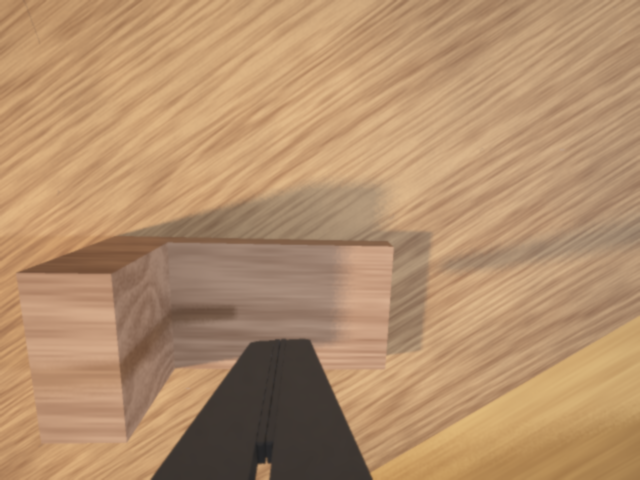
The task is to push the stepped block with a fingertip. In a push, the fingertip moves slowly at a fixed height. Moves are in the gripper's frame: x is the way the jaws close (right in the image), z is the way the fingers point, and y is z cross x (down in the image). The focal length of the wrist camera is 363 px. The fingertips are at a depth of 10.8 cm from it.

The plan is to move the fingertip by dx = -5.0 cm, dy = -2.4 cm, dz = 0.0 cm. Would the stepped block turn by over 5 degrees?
Yes

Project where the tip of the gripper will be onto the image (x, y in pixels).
[98, 274]

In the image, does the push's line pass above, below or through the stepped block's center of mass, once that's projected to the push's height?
Above it

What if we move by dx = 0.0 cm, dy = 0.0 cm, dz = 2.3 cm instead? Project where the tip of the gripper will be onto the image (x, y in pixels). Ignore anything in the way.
[285, 314]

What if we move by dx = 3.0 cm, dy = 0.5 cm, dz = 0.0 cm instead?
[379, 356]

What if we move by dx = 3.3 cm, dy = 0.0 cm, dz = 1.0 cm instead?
[383, 326]

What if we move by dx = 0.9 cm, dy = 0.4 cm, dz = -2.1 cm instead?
[314, 401]
